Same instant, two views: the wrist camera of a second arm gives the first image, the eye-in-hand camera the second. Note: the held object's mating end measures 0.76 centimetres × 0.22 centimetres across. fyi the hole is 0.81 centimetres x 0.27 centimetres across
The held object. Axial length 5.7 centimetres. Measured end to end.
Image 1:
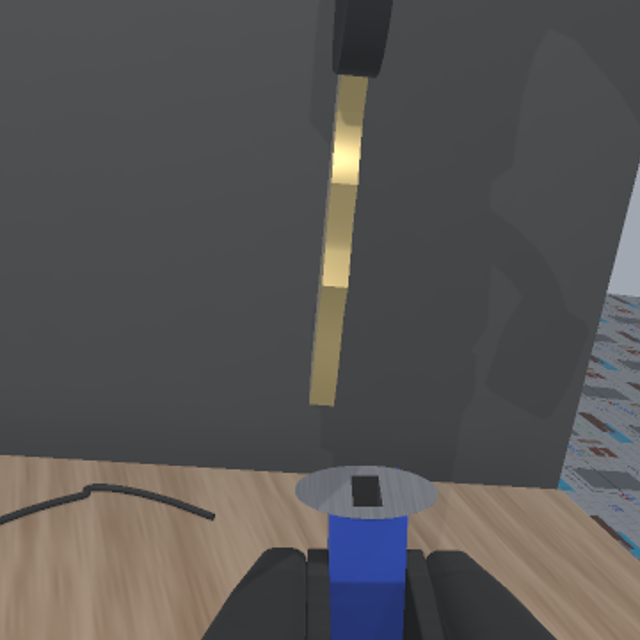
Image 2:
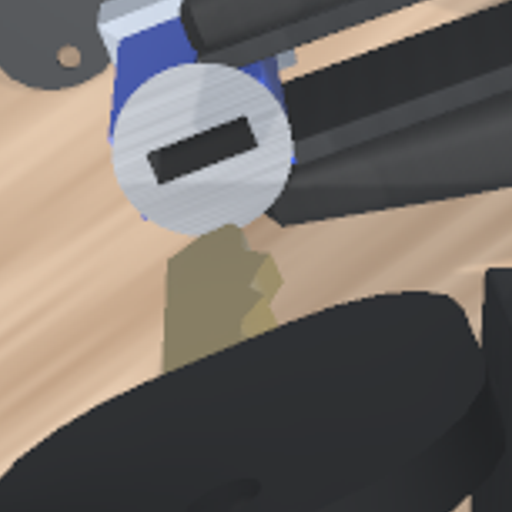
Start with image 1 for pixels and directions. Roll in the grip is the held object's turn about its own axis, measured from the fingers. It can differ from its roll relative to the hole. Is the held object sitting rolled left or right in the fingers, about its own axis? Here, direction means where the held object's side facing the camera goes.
right

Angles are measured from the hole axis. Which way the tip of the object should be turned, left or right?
It should be turned to the right.

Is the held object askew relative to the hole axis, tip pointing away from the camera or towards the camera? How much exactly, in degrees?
away, 1 deg
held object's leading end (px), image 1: (321, 401)
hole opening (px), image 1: (366, 490)
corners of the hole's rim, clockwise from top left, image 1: (350, 475), (378, 475), (383, 507), (353, 507)
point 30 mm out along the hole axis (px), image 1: (376, 168)
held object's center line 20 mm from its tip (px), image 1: (342, 183)
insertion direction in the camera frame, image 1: [-0.02, 0.95, 0.30]
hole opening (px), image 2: (202, 150)
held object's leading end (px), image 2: (222, 242)
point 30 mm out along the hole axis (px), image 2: (208, 295)
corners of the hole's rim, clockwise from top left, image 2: (145, 153), (245, 114), (259, 146), (159, 185)
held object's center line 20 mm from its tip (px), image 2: (226, 327)
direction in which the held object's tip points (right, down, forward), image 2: [-0.02, -0.17, 0.99]
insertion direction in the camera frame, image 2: [-0.03, -0.24, 0.97]
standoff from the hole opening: 8.7 mm
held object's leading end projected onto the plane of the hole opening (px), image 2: (219, 203)
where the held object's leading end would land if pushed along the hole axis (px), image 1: (319, 488)

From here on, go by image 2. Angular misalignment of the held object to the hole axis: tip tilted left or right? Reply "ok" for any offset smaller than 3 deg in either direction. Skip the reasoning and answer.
ok

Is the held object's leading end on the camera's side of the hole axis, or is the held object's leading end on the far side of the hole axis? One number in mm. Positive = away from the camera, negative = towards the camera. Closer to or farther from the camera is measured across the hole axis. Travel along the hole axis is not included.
4.3

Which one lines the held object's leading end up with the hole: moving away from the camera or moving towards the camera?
towards
